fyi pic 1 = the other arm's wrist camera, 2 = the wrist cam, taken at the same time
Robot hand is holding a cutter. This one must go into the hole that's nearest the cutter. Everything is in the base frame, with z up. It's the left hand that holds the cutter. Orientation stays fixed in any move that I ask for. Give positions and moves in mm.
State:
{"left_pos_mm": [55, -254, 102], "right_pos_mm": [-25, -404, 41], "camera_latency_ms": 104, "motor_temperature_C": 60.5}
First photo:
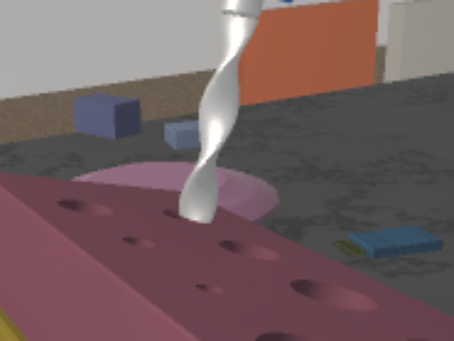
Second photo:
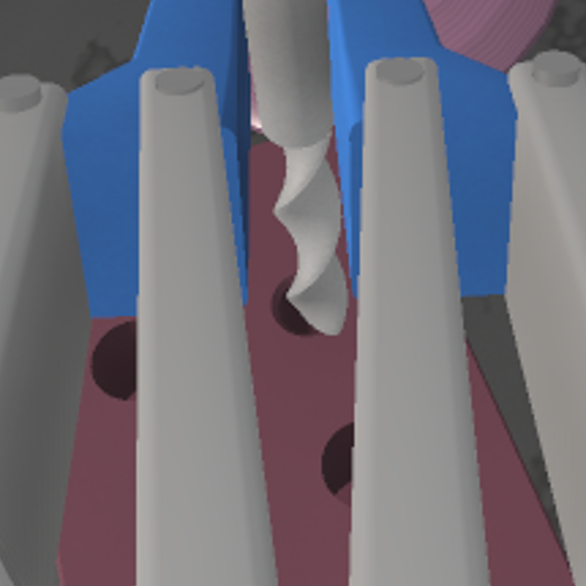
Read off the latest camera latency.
104 ms
